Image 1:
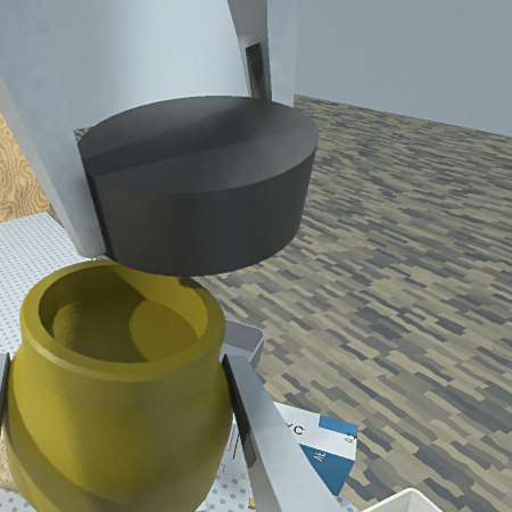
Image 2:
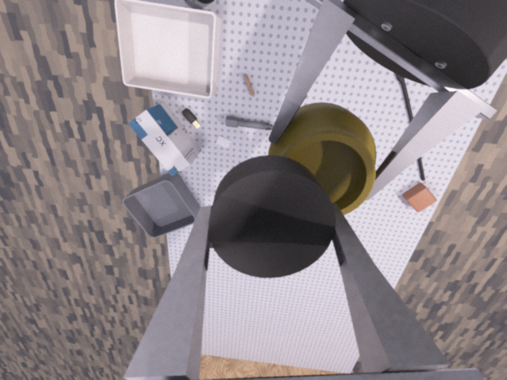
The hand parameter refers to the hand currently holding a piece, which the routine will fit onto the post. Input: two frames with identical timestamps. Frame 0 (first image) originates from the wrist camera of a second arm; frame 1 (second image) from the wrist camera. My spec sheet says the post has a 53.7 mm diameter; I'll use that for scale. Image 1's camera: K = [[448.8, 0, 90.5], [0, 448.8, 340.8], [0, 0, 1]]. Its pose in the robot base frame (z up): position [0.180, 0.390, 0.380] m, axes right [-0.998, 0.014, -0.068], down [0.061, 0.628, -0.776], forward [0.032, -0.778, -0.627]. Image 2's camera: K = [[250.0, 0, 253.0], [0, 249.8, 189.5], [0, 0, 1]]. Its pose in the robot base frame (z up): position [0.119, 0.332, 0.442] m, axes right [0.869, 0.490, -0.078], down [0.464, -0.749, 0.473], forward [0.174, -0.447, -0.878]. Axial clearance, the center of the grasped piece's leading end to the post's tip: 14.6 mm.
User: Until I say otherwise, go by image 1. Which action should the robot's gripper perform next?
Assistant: Swing the piece's tail end 8° to the right and 7° further from the camera, pivoting on its leading end. Move the piece 1.47 cm to the left and 2.88 cm nearer to the camera. Then guide it straight on.
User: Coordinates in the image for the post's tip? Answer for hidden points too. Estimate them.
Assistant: [122, 306]
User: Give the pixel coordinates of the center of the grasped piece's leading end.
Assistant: [189, 214]
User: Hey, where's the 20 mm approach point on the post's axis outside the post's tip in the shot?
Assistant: [128, 236]
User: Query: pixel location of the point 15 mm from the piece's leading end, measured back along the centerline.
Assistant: [190, 163]
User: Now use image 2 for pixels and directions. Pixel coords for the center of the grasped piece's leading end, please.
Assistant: [268, 207]
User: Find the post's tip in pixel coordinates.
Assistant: [324, 179]
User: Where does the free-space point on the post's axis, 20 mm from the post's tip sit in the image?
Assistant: [329, 195]
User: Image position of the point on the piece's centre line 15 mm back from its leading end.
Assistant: [270, 222]
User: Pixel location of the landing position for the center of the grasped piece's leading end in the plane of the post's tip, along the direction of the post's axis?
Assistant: [270, 195]
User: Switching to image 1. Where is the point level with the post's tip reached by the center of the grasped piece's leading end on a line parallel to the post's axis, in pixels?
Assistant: [181, 259]
